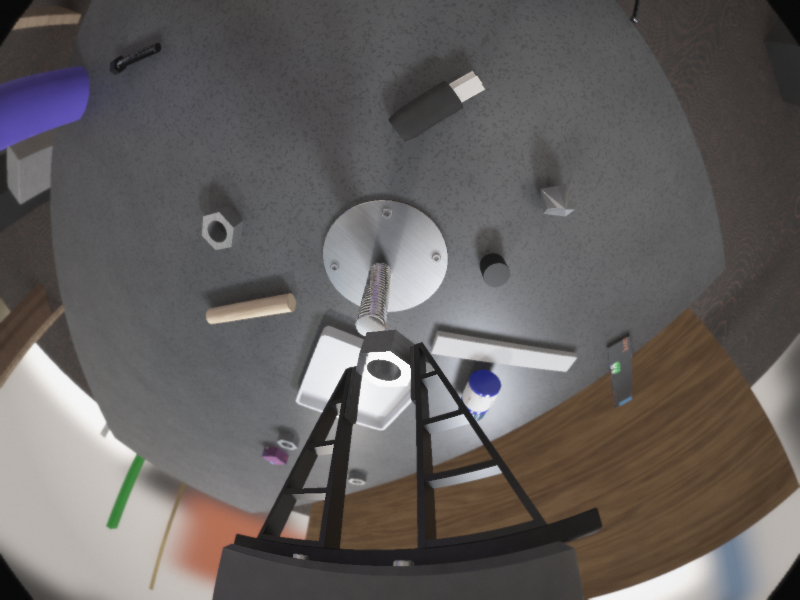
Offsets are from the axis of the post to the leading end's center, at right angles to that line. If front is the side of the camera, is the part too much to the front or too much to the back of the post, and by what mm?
Too much to the back, 3.0 mm.

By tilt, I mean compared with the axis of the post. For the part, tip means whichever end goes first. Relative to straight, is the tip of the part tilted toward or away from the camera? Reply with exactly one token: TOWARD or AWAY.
TOWARD

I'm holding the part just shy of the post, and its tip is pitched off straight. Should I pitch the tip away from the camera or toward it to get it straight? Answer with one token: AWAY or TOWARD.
AWAY

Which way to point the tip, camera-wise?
Away from the camera.

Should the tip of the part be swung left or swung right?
It should be swung left.

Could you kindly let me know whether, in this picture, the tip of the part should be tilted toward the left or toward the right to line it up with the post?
The tip should be tilted toward the left.

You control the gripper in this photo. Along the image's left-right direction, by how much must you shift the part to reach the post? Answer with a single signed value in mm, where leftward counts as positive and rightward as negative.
+11.0 mm
